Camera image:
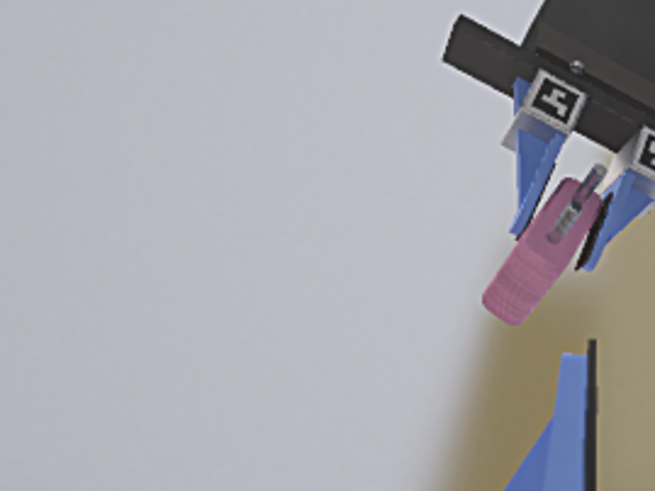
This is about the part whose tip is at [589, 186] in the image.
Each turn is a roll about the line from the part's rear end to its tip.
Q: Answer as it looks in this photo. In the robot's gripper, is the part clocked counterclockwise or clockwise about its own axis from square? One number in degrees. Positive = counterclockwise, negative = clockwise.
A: -11
